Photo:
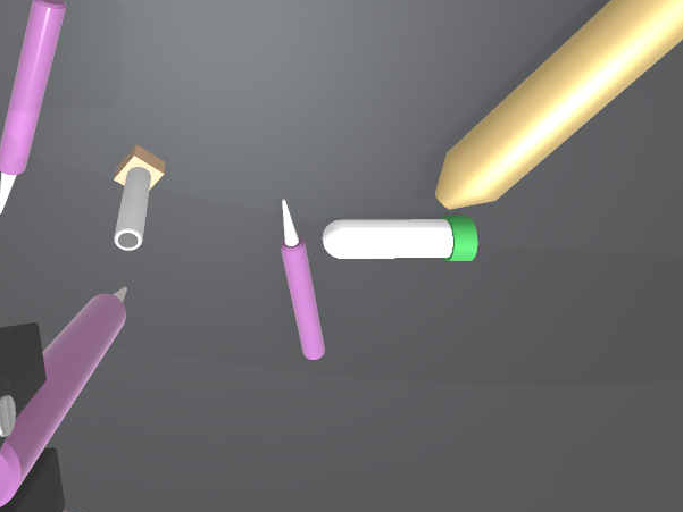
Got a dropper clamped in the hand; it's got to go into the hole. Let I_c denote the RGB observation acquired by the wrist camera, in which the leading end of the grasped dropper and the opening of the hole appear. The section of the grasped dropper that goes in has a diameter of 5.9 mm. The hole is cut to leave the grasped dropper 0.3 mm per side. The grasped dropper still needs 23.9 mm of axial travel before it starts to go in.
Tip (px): [125, 288]
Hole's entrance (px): [128, 240]
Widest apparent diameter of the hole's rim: 20 px
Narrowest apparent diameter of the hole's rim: 15 px
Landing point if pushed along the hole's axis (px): [133, 233]
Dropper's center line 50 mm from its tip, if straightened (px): [96, 466]

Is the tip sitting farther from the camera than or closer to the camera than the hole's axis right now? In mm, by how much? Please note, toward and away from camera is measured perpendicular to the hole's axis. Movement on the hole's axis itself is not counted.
Closer, 3.3 mm

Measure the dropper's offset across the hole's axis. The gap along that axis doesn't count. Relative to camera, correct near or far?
Far

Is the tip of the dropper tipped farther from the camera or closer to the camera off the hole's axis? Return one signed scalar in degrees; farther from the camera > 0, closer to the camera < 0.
+29

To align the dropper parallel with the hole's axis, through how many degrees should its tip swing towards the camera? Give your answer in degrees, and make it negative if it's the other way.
+29

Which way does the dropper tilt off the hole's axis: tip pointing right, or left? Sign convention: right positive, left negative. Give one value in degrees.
+10
